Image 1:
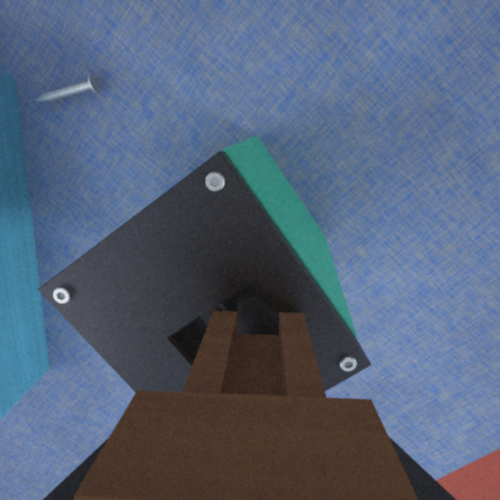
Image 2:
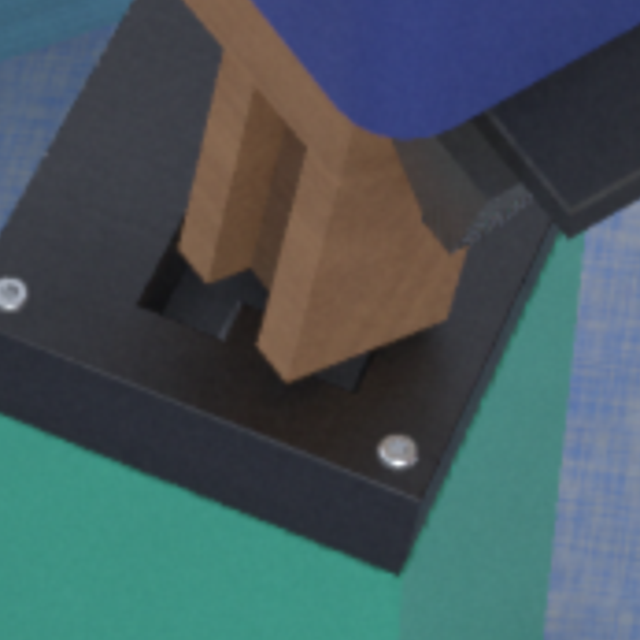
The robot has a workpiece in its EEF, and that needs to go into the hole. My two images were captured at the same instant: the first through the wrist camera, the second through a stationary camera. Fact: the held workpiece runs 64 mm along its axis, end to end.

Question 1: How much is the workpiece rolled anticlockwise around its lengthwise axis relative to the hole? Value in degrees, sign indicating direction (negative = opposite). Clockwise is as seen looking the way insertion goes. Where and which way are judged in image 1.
-35
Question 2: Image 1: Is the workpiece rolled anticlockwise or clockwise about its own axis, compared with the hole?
Clockwise
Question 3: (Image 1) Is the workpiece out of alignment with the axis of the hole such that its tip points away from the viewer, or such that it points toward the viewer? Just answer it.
Away
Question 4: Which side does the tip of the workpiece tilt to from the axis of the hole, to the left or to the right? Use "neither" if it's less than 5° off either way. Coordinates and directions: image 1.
neither
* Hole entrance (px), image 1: [240, 348]
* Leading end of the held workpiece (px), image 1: [257, 352]
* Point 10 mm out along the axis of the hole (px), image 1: [239, 369]
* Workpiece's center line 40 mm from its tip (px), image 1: [252, 465]
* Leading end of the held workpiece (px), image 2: [311, 287]
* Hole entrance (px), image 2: [288, 266]
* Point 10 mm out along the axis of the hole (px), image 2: [299, 218]
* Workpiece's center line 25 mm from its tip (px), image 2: [345, 156]
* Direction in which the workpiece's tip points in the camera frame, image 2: [-0.17, 0.65, 0.74]
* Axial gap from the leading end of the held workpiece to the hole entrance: 1.6 mm
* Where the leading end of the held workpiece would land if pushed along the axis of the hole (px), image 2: [309, 294]
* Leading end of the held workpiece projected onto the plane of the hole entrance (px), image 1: [257, 349]
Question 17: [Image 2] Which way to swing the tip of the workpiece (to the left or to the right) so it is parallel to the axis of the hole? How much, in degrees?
Right, 1°
